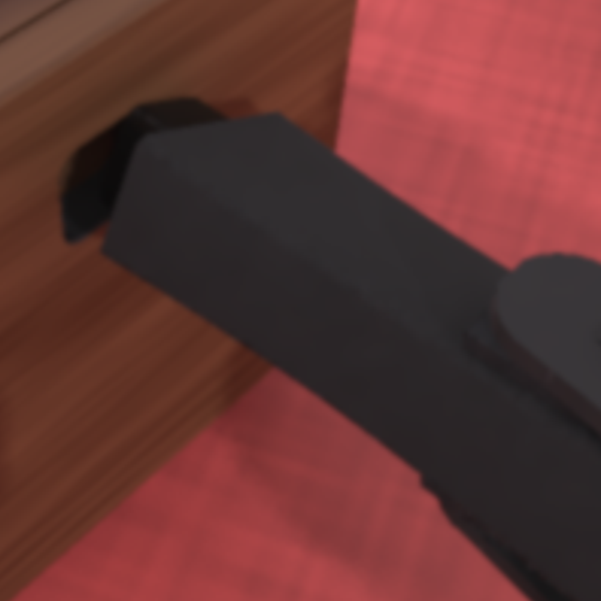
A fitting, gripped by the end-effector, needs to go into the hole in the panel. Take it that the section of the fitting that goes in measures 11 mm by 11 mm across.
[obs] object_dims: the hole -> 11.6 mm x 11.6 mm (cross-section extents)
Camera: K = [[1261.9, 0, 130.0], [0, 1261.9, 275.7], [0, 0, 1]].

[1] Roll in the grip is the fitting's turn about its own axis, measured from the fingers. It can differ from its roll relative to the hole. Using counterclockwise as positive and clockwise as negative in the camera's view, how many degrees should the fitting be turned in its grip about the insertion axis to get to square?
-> +26.5°
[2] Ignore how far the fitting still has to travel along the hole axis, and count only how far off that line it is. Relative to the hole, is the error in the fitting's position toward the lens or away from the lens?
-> Away from the lens
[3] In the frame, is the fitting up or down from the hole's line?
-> It's up from the line in the frame.
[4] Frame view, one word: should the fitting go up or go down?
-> down
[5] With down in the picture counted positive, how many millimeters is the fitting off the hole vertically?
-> -4.2 mm
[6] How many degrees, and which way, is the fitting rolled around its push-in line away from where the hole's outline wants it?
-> 26.5° clockwise.
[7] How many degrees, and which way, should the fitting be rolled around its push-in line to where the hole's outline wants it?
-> 26.5° counterclockwise.
